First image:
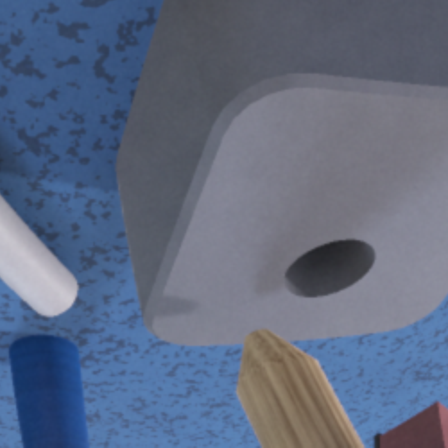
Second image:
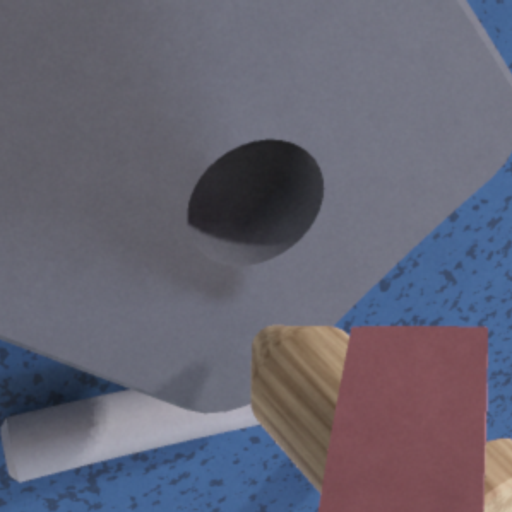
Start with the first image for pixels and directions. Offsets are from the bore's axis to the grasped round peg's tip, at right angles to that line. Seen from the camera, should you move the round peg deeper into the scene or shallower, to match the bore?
Shallower
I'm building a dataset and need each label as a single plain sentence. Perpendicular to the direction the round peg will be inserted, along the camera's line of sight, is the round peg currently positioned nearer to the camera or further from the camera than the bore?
It is positioned further from the camera.
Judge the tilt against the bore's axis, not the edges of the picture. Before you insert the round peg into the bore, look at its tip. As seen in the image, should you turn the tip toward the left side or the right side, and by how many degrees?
The right side, 5 degrees
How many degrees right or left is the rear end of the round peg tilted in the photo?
5° right.
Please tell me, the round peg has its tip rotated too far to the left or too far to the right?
Too far to the left.
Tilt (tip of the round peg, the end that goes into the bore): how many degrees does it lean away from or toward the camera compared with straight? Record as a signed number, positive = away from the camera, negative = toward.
-9°
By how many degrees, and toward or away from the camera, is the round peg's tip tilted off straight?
9 degrees, toward the camera.
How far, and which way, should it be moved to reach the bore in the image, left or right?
16.1 mm right
